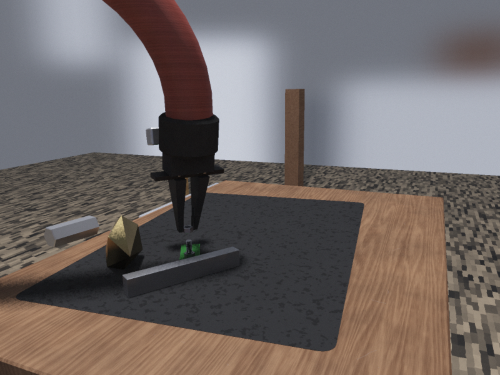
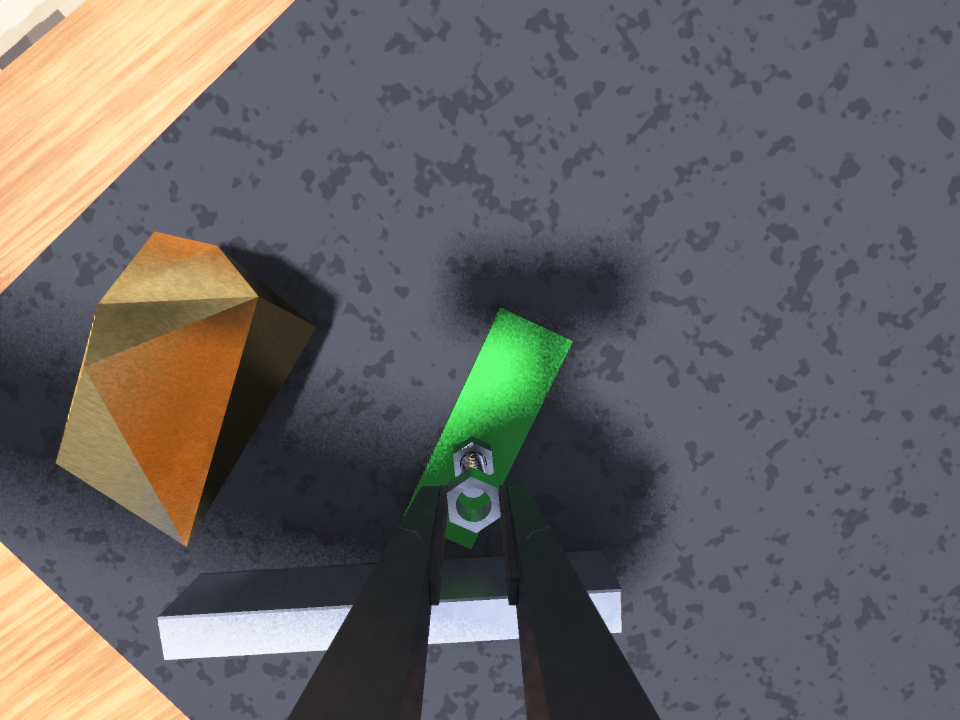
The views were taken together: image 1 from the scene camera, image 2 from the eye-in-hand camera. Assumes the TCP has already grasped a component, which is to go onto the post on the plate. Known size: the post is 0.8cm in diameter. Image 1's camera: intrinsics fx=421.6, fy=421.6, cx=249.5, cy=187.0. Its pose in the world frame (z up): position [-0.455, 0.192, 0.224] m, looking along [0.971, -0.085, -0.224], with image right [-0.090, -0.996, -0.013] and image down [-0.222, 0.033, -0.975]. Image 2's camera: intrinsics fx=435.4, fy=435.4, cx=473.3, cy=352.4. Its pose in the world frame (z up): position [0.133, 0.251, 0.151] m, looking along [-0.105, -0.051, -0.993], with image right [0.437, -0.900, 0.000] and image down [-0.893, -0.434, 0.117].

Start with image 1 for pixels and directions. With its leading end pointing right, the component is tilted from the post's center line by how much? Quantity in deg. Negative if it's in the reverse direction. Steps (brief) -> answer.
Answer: Leading end at (187, 231)
10 mm back along its center line: (187, 224)
If it were straight, that would be at (187, 224)
The difference has a component of 0.0 px left
At about 0.76 px/mm, that's 0.0 / 0.76 = 0.0 mm
Its tail end leans asin(0.0 / 10) = 0° that way
Answer: 0
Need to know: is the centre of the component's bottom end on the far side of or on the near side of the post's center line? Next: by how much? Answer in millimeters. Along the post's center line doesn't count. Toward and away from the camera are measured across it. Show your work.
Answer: Image 1: leading end at (187, 231), post at (188, 240)
Image 2: leading end at (473, 493), post at (473, 485)
Let g be the gap along the axis, d the offset away from image 1's camera, and s the offset to the right in image 1
s ≈ -1.0 mm
In image 1 it looks 11.6 mm out along the axis: 0.94 g + 0.34 d = 11.6
In image 2 it looks 1.8 mm out along the axis: 0.4 g - 0.85 d + 0.34 s = 1.8
Solving: g = 11.3 mm, d = 2.8 mm
Answer: 2.8 mm to the far side
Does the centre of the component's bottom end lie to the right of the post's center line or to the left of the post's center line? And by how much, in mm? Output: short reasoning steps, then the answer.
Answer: Leading end at (187, 231), post at (188, 240)
Gap along the axis ≈ 11.3 mm
Pushed straight on, it lands at (188, 239)
Its miss has a component of 0.8 px left
Scale that way ≈ 0.75 px/mm
Offset = 0.8 / 0.75 = 1.1 mm
Answer: 1.1 mm left
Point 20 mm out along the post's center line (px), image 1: (188, 226)
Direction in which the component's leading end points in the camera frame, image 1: [0.01, 0.97, 0.22]
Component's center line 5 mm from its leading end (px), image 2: (473, 501)
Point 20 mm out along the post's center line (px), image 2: (473, 520)
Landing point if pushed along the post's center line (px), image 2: (473, 476)
